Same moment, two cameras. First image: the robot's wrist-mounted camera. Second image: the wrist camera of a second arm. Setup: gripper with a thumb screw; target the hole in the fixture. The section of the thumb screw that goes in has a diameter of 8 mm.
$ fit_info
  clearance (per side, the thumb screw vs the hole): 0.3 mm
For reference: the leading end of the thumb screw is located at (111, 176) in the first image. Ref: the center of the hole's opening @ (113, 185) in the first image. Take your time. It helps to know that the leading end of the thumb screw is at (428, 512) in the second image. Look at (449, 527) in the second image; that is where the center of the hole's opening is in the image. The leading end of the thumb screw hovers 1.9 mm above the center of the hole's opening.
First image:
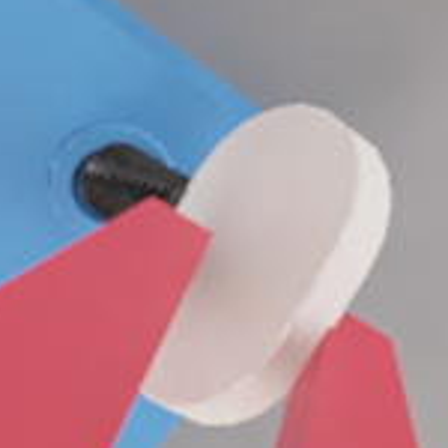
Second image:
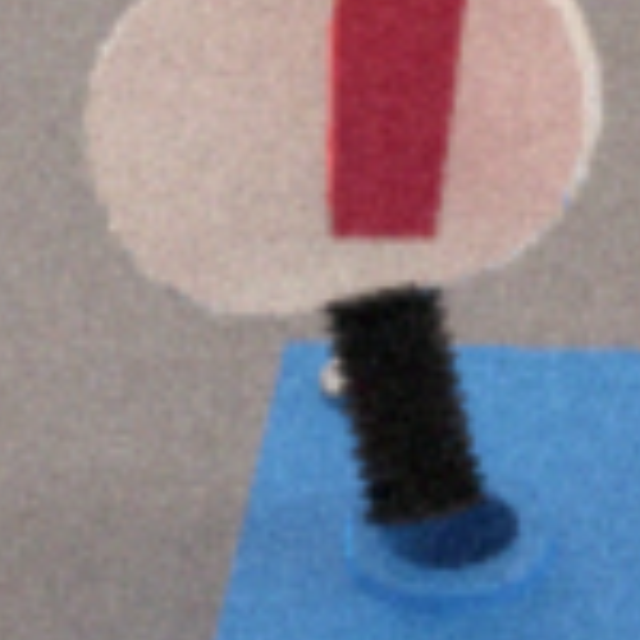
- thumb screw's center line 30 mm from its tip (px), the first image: (289, 285)
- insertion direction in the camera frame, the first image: [-0.24, -0.37, 0.90]
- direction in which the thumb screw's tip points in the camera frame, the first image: [-0.67, -0.38, 0.64]
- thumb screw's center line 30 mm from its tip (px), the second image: (320, 24)
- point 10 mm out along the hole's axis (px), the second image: (442, 392)
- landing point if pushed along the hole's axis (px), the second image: (429, 537)
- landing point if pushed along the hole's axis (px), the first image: (110, 171)

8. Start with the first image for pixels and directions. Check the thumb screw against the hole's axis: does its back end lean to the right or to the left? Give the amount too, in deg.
right, 27.1°

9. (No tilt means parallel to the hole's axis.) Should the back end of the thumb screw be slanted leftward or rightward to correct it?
It should be slanted leftward.

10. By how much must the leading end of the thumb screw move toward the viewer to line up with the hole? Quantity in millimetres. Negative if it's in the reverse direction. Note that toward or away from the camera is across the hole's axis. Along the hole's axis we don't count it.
-2

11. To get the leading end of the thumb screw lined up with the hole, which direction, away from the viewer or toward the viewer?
away

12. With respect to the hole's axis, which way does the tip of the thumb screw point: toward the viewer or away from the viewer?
toward

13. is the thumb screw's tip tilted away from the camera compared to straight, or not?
no

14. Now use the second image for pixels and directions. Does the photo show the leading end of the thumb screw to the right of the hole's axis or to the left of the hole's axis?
left

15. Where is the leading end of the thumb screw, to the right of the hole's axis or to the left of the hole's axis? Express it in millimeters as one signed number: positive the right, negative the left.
-1
